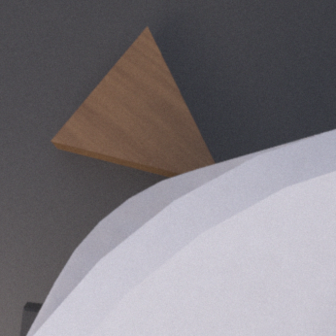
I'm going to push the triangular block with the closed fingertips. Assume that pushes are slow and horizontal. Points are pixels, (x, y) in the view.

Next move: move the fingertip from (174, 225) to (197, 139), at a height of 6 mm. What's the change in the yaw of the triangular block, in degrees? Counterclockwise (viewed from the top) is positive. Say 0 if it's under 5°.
38
